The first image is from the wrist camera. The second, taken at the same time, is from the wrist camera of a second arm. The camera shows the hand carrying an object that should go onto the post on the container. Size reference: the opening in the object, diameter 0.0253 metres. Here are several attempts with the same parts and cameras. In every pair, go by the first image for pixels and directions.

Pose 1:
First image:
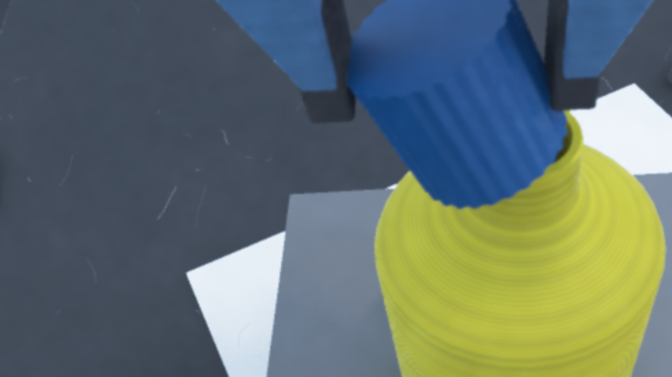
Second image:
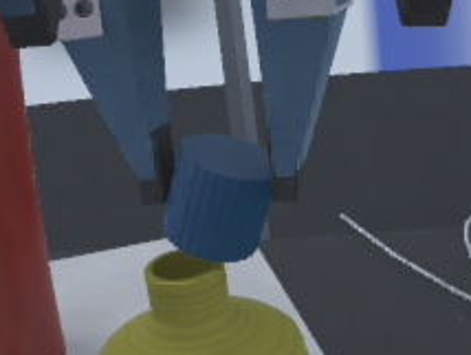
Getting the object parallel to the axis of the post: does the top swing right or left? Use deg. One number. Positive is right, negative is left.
21.8
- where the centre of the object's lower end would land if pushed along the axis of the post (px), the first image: (490, 166)

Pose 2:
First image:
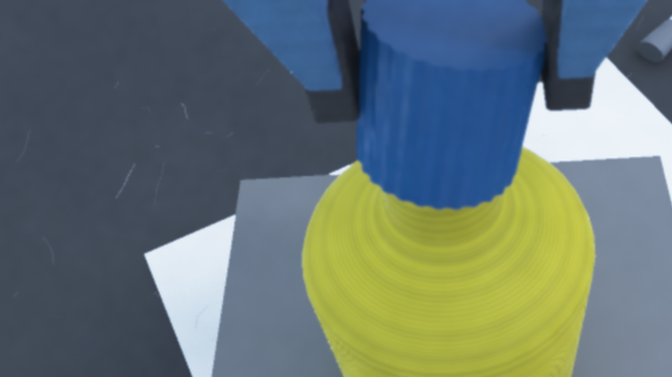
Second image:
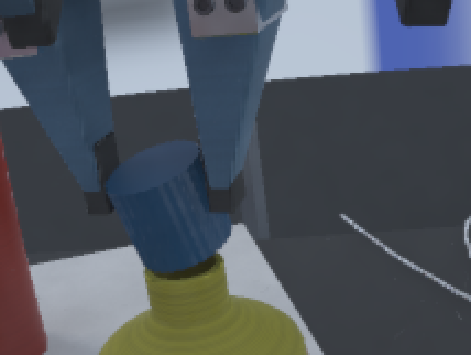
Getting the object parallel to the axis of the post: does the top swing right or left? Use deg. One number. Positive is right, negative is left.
-11.1
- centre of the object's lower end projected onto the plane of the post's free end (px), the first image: (439, 171)

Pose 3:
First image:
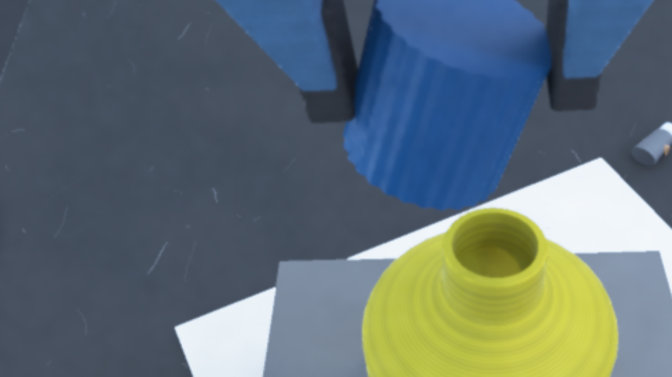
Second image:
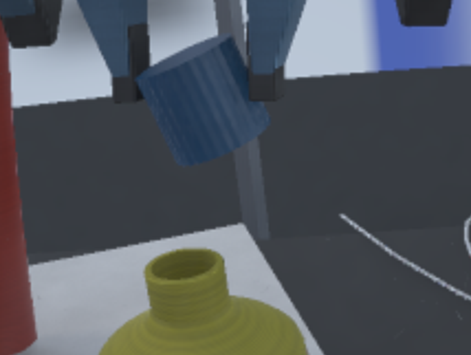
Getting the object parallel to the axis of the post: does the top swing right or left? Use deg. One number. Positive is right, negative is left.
-16.8
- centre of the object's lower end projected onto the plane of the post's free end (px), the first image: (429, 273)

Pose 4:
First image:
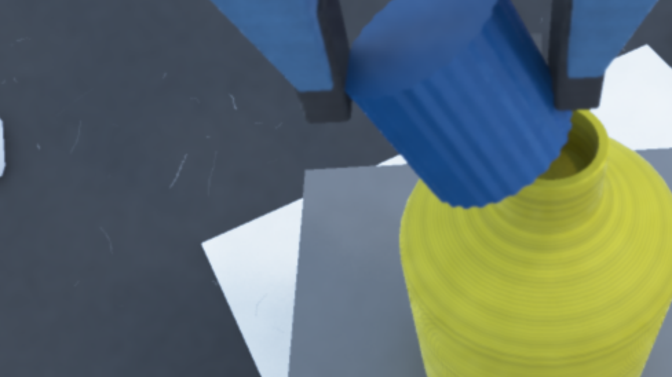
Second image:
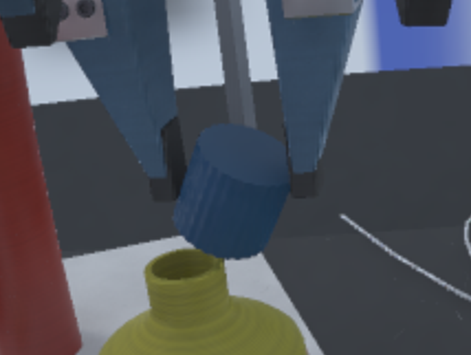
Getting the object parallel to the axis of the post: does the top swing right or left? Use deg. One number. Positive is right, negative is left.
28.2
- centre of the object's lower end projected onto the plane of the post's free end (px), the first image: (497, 174)

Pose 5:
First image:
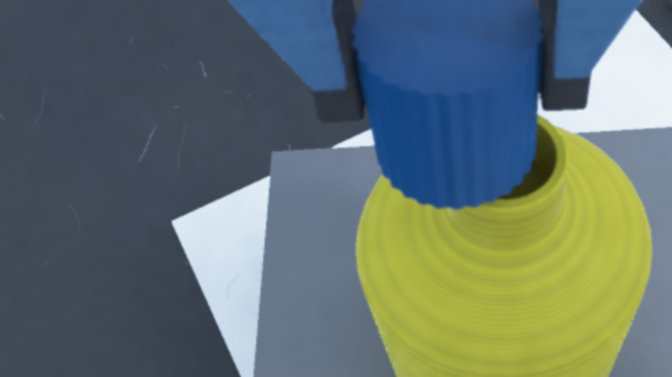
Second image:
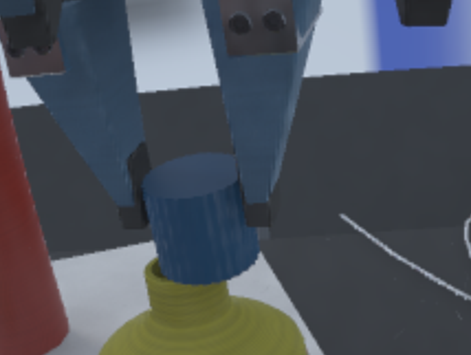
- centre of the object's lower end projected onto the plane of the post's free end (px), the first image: (456, 154)

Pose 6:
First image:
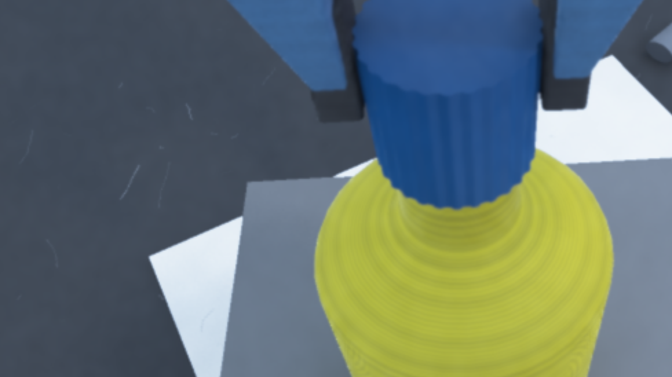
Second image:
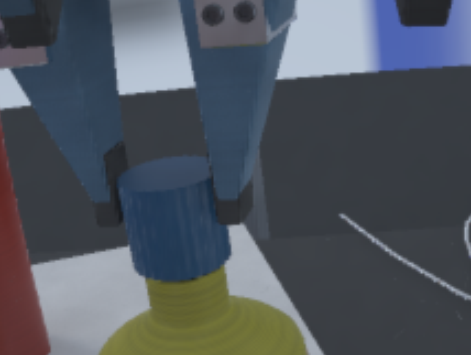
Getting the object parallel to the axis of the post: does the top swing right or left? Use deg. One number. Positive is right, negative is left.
0.0
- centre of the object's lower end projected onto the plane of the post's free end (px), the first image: (456, 153)
